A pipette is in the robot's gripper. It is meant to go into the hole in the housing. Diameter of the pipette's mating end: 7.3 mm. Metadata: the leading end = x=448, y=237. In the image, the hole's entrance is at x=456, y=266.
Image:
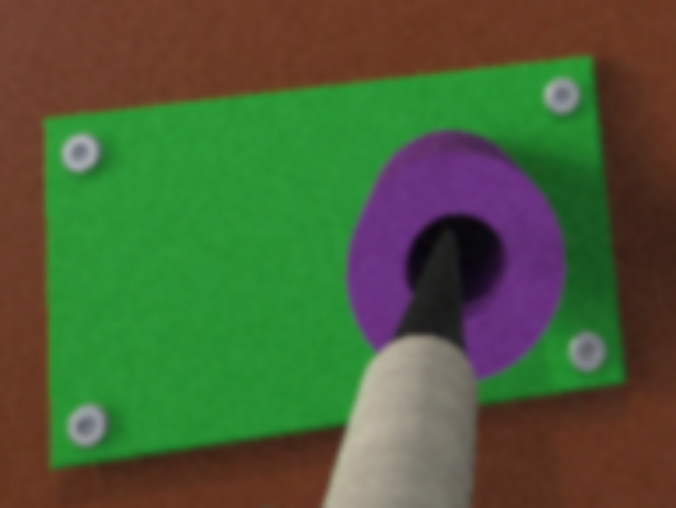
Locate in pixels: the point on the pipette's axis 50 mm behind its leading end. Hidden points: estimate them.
x=416, y=409
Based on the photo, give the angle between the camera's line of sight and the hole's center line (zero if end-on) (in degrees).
8°
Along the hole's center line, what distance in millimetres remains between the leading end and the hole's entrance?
Hard to tell when looking along the axis: probably 0 to 13 mm. A side view would settle it.
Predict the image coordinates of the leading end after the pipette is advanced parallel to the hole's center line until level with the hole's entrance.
x=447, y=229
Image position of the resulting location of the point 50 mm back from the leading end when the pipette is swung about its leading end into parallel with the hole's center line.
x=458, y=321
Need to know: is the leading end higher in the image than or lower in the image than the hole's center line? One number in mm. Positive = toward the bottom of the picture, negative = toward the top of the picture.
-4.0
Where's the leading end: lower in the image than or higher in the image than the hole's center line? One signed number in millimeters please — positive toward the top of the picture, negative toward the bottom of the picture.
4.0
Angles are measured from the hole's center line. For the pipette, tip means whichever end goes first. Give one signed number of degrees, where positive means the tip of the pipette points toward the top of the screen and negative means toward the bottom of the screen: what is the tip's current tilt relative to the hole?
7
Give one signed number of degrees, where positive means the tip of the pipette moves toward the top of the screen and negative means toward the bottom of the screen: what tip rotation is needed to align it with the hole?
-7
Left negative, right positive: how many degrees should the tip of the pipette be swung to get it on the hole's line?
-3°
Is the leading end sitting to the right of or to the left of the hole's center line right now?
Left
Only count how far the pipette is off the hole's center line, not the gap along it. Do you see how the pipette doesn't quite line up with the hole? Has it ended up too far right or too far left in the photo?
It's ended up too far left.
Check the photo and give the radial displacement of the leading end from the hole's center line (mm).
4.1 mm
